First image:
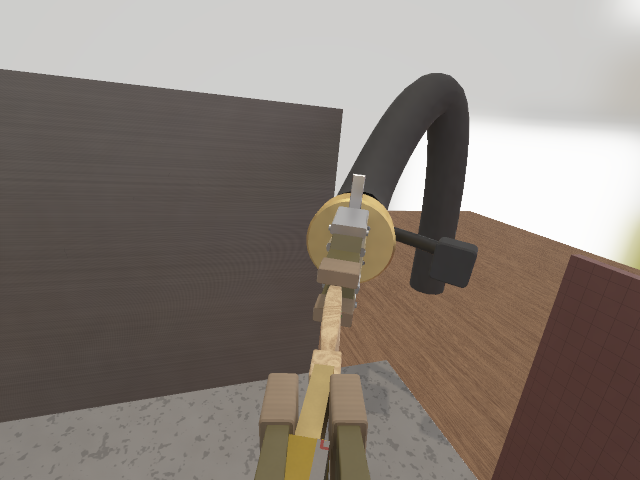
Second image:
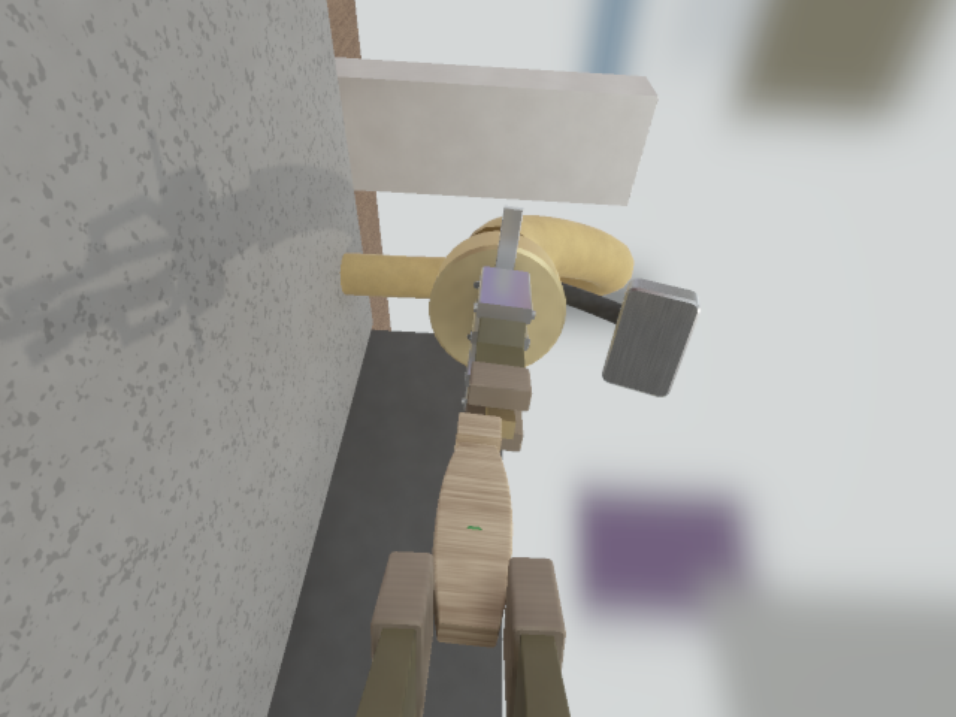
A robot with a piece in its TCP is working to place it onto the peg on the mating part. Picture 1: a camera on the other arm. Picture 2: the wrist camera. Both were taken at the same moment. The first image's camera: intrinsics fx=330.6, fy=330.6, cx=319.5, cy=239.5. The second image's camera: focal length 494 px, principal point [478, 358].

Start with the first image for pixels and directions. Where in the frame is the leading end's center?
[323, 392]

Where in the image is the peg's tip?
[324, 377]

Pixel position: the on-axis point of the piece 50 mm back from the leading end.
[331, 323]

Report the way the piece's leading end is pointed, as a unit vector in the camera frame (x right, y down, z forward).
[-0.10, 0.29, -0.95]

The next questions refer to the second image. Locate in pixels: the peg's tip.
[500, 429]

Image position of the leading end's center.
[478, 428]

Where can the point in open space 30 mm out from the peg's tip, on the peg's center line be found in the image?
[502, 469]

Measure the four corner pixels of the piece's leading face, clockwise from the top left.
[459, 411], [501, 416], [496, 444], [456, 439]

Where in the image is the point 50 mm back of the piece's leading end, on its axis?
[473, 515]

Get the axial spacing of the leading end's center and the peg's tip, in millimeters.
1 mm

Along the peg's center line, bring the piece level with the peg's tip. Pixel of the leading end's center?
[478, 426]

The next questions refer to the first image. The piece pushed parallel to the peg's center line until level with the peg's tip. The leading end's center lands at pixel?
[323, 395]

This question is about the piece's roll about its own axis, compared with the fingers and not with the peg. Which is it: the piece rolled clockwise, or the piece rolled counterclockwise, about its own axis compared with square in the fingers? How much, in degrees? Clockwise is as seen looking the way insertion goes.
Clockwise, 4°

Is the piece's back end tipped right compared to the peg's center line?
No

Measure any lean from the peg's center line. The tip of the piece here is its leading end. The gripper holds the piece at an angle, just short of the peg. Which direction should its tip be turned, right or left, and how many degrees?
Left, 4 degrees

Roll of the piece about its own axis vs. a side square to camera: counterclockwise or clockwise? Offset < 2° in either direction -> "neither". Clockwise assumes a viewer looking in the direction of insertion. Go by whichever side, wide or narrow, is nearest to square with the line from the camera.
Clockwise

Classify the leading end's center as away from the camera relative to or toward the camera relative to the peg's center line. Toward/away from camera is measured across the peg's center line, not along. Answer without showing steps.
Away
